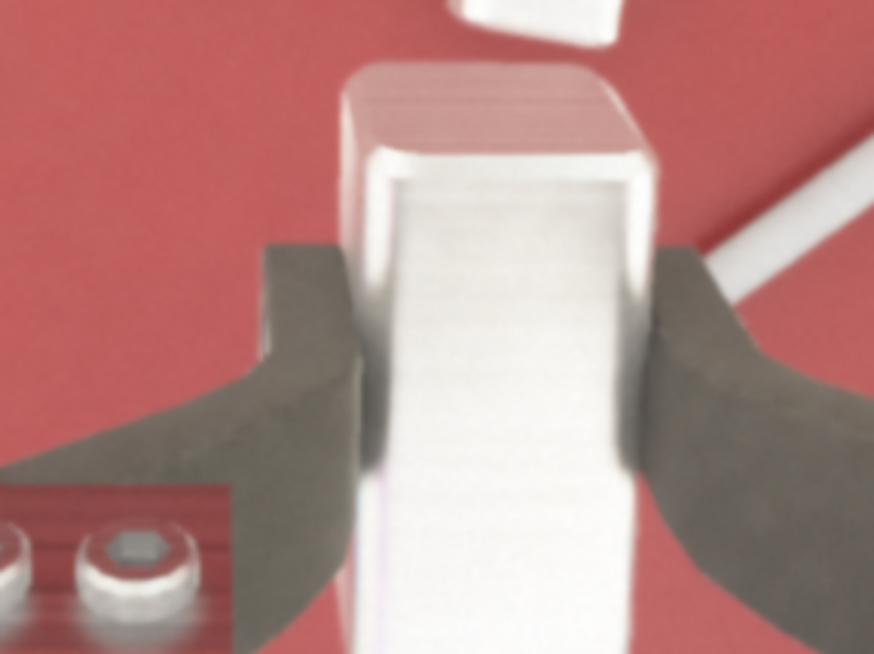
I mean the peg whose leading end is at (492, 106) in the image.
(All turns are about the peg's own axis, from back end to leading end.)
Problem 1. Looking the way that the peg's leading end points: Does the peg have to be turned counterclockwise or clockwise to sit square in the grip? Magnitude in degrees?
0°
